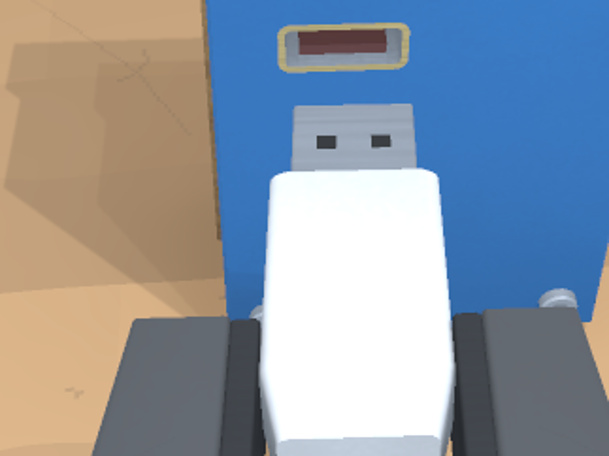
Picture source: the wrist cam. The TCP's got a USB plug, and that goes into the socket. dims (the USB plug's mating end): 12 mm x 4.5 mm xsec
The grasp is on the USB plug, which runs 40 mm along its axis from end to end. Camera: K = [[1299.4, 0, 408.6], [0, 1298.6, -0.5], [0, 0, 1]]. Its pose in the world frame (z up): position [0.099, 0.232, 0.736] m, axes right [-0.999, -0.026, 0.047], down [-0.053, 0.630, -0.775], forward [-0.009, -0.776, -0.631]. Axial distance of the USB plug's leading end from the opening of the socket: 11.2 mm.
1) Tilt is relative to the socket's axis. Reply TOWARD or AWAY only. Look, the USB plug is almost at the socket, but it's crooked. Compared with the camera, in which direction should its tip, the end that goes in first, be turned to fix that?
TOWARD
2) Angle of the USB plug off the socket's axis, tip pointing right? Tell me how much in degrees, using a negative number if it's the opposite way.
3
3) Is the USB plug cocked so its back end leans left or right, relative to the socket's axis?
Left
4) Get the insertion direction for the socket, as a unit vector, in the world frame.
[0.12, -0.99, 0.00]
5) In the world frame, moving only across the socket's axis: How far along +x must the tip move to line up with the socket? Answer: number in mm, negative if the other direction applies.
0
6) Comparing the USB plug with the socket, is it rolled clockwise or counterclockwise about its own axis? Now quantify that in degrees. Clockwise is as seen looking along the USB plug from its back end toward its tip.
Counterclockwise, 2°
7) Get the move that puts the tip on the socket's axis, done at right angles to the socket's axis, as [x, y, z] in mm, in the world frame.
[0.3, 0.0, 0.0]
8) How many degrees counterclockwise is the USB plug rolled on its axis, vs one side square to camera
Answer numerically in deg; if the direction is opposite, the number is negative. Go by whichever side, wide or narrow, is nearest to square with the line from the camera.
0
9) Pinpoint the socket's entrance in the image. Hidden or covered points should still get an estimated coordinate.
(343, 47)
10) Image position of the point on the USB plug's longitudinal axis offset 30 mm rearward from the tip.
(357, 359)
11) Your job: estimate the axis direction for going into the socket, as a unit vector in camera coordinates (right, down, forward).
[-0.10, -0.63, 0.77]
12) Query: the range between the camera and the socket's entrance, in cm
14.1 cm
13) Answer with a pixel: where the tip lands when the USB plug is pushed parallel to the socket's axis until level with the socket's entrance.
(346, 47)
